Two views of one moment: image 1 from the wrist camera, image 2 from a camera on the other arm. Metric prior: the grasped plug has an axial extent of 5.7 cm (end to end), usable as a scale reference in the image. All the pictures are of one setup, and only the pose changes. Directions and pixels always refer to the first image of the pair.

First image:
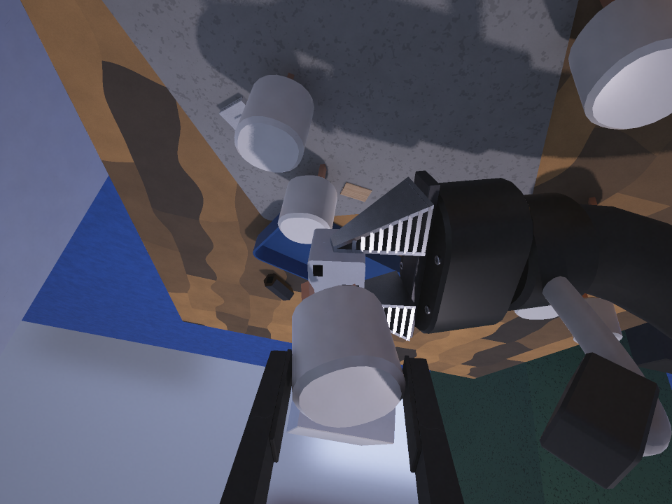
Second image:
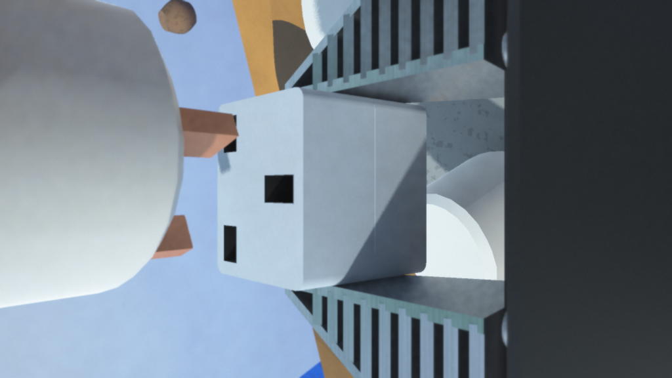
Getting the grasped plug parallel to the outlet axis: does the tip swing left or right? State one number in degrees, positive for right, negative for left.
9

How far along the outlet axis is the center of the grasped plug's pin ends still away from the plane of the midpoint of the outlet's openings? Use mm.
11.5 mm

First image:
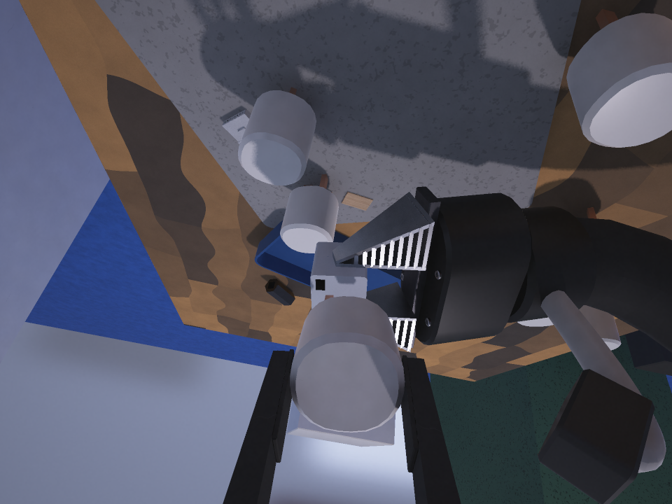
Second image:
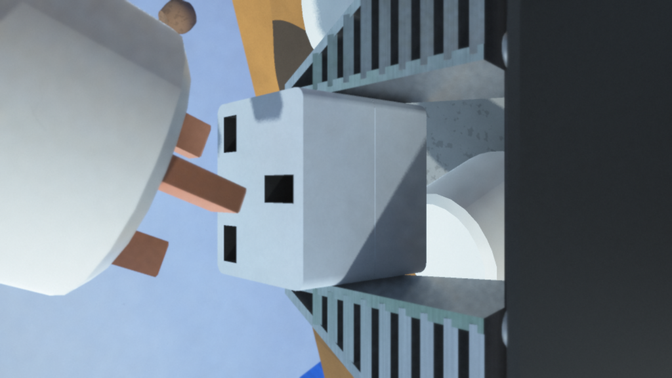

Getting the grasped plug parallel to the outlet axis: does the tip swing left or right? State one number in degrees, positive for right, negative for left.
0

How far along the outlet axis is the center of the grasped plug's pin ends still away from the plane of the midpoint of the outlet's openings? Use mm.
12.7 mm

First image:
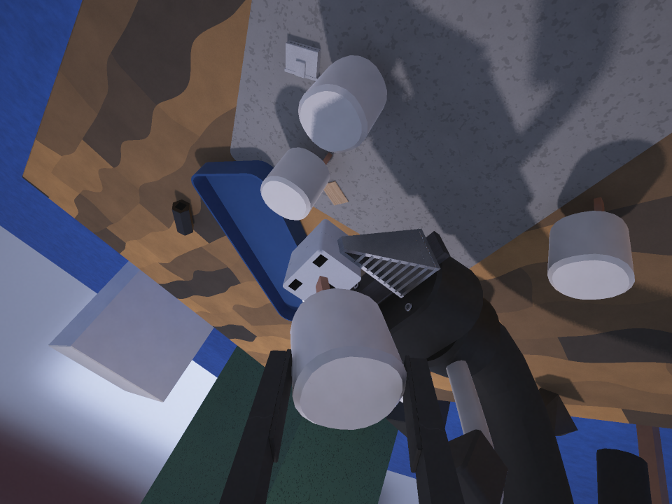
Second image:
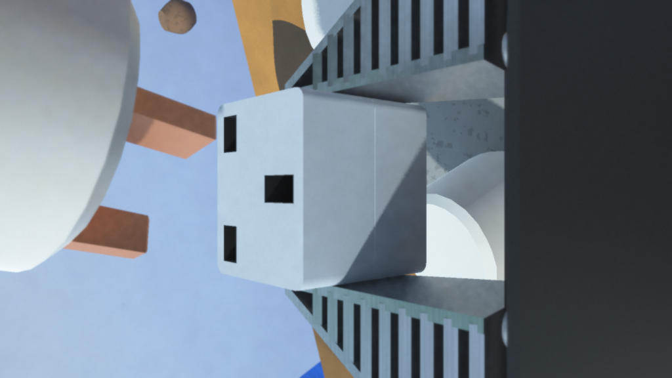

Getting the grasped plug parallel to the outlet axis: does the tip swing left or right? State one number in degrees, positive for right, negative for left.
10

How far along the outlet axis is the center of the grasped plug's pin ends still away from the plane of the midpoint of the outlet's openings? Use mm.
17.8 mm

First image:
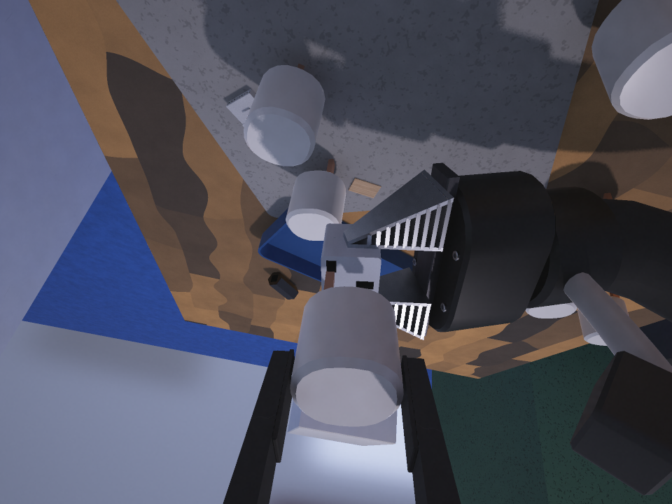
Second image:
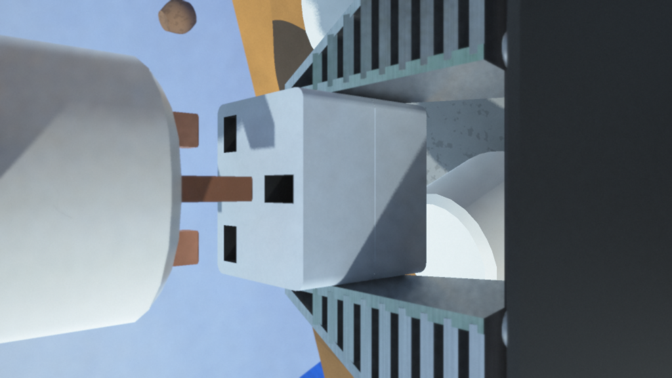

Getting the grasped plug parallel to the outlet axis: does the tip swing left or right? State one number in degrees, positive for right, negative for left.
0

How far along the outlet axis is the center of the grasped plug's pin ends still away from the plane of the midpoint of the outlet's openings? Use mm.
7.5 mm

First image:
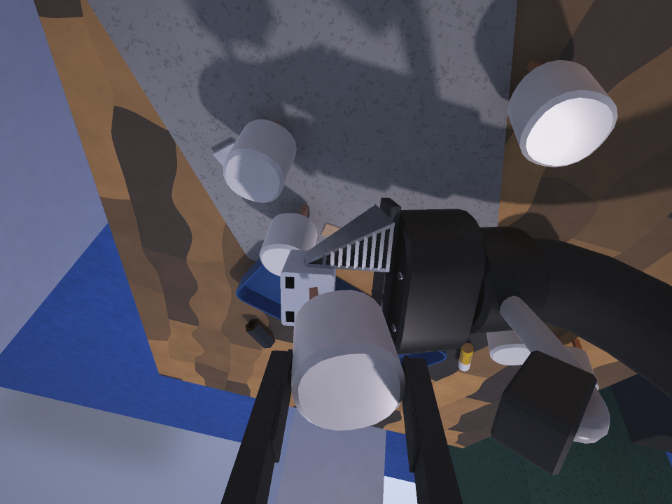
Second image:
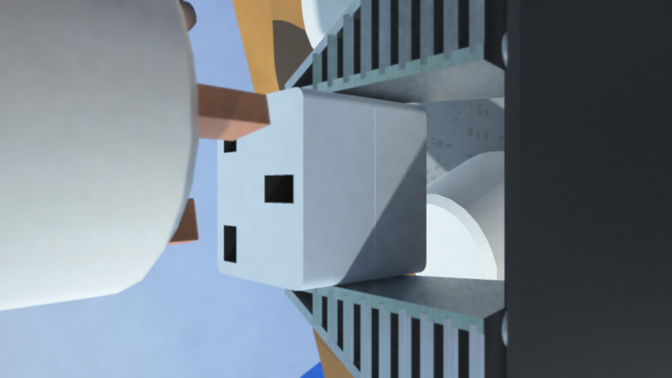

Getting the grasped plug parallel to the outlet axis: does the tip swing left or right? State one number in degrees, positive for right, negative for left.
7

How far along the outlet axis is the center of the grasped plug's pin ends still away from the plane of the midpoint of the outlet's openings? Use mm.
17.1 mm
